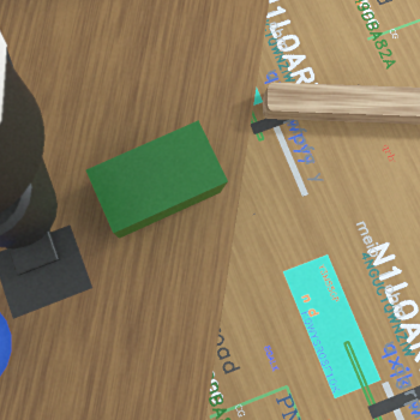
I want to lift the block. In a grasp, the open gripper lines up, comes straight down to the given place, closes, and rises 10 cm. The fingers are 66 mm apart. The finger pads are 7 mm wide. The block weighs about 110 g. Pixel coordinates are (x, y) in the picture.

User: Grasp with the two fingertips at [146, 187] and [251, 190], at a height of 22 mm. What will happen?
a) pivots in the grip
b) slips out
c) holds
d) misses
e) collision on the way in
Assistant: e
